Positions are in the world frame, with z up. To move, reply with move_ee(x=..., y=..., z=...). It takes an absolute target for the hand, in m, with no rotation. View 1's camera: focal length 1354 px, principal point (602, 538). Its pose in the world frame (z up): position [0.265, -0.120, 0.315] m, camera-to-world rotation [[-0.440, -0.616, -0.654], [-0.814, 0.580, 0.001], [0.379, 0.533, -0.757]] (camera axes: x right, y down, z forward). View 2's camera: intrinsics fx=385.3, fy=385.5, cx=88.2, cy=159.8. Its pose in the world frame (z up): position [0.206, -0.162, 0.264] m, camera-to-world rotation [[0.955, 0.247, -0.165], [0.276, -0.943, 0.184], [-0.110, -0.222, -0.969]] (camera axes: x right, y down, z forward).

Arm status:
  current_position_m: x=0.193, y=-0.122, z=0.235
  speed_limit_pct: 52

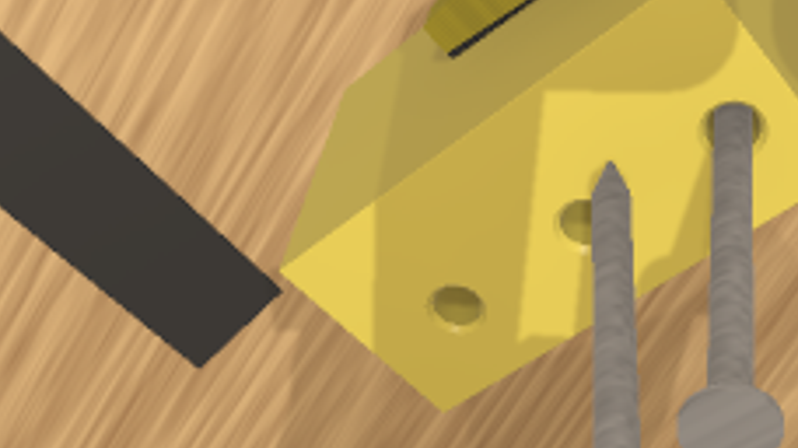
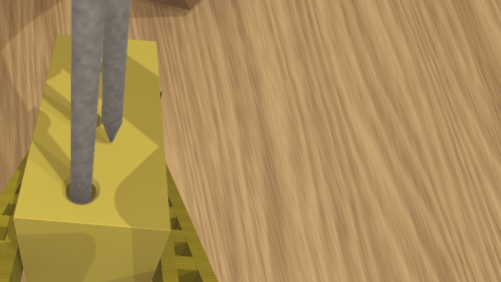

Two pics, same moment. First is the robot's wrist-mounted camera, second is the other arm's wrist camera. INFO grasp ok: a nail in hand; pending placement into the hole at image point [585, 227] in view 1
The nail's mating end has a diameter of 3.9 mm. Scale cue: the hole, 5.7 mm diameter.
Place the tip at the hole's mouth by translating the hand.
move_ee(x=0.186, y=-0.117, z=0.231)
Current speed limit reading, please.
52%
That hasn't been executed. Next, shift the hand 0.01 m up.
move_ee(x=0.193, y=-0.122, z=0.245)
